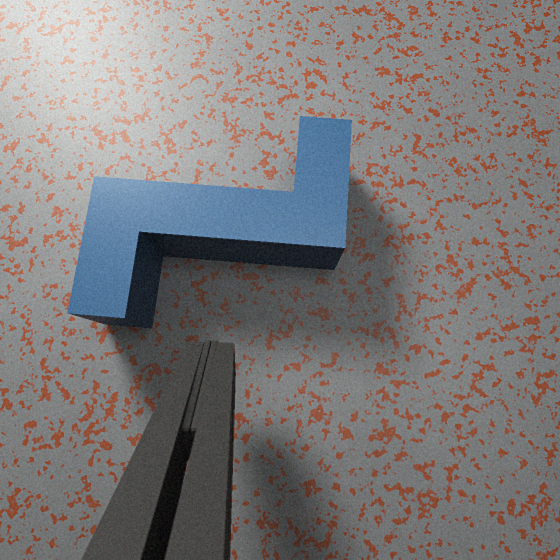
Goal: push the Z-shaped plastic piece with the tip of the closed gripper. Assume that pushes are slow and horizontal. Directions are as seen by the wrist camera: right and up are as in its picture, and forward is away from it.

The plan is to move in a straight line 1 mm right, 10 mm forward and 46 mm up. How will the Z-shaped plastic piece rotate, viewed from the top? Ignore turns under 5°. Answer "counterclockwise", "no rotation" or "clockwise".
no rotation
